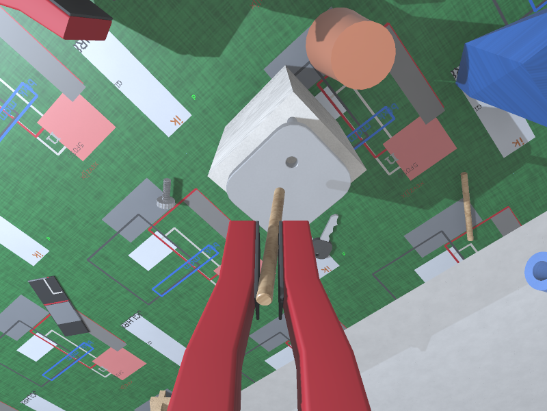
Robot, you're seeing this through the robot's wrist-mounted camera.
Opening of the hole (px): (291, 162)
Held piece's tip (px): (279, 191)
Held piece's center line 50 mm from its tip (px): (269, 263)
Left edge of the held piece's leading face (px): (274, 192)
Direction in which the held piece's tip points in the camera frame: [0.09, -0.48, 0.87]
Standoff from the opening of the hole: 16.9 mm
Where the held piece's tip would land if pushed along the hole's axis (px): (278, 176)
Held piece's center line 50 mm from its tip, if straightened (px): (284, 260)
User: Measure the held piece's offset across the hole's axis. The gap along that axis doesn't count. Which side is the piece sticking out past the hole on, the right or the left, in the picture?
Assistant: left
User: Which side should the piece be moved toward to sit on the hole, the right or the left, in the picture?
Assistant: right
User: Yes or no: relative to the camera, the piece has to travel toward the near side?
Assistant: Yes
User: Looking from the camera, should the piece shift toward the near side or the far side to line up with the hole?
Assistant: Near side
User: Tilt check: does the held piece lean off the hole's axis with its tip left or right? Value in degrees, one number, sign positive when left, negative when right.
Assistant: -5.6
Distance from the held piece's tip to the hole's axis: 9.5 mm
